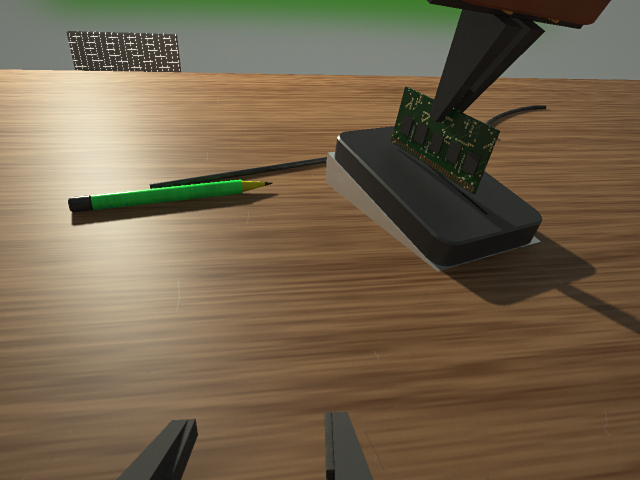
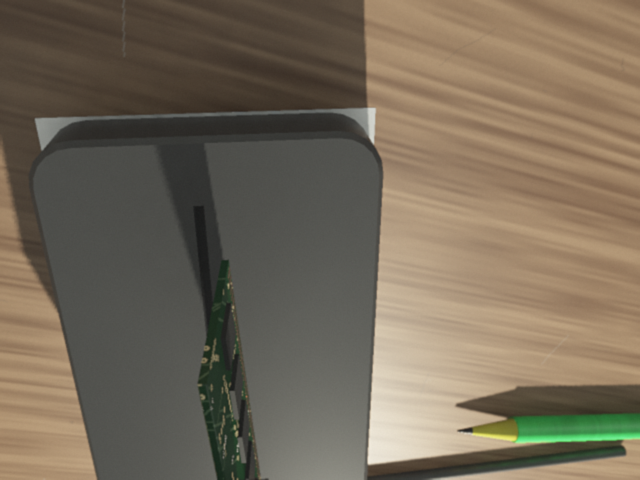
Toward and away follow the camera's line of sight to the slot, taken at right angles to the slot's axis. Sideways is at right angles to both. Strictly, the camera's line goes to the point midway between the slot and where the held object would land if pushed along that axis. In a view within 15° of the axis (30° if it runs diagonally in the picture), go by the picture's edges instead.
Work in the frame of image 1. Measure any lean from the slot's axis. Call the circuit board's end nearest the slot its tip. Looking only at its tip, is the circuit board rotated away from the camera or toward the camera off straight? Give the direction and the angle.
Toward the camera, 8°
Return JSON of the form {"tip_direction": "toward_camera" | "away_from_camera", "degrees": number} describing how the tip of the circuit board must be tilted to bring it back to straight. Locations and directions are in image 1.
{"tip_direction": "away_from_camera", "degrees": 8}
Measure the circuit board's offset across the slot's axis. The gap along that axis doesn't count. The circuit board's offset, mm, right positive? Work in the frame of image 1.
-11 mm
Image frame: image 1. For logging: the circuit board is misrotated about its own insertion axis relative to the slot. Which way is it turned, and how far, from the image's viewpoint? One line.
counterclockwise 3 degrees
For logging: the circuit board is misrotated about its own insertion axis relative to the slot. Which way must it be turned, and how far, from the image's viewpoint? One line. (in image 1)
clockwise 3 degrees
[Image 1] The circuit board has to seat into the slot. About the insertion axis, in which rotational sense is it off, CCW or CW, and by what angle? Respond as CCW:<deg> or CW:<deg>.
CCW:3
